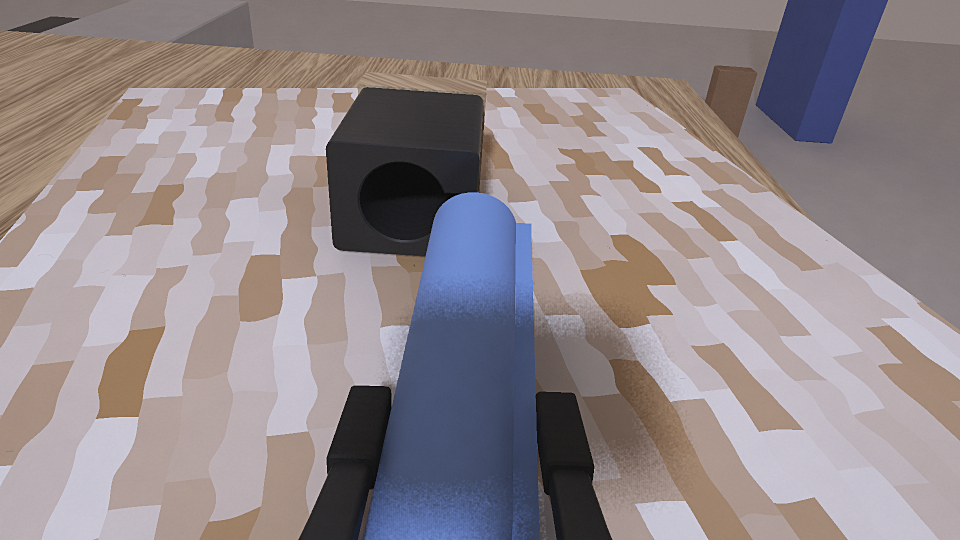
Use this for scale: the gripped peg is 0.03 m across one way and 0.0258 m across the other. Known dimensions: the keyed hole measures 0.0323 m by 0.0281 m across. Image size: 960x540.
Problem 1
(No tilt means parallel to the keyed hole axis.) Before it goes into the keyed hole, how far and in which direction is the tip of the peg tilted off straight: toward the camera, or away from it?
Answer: 3° toward the camera
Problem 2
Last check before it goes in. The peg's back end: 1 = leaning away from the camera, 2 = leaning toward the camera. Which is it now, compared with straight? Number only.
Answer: 1
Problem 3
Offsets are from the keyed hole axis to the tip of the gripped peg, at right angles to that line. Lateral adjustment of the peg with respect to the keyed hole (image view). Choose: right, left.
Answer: Left
